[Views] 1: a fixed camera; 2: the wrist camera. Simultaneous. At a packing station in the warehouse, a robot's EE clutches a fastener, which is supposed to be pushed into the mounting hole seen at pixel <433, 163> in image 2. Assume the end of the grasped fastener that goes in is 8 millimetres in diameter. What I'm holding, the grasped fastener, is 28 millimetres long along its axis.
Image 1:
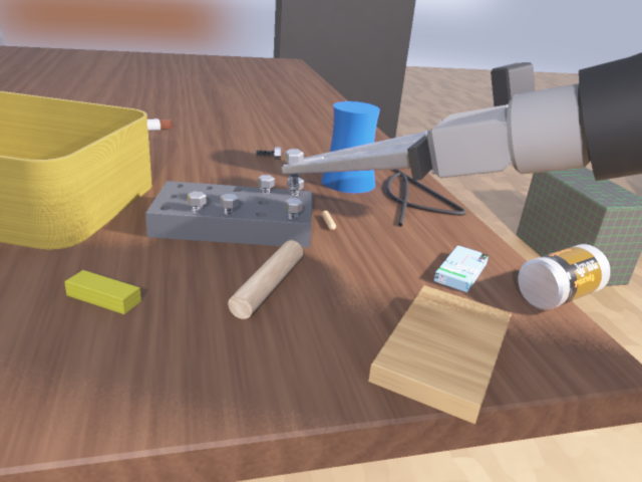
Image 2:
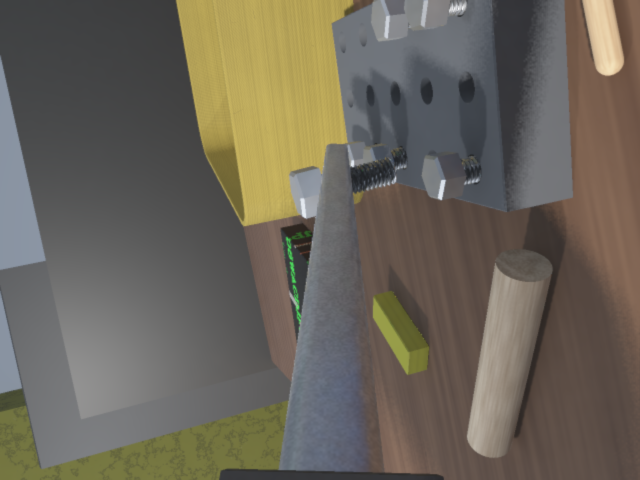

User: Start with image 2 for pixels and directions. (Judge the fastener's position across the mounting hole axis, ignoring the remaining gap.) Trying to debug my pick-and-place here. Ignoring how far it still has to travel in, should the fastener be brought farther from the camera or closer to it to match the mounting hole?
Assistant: Farther
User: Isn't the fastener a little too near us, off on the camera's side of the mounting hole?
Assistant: Yes
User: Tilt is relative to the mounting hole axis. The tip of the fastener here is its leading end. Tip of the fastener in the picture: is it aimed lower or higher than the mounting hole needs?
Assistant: higher
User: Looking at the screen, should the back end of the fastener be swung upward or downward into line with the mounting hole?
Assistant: upward
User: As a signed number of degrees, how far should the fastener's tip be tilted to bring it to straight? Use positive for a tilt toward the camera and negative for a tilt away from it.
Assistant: -3°
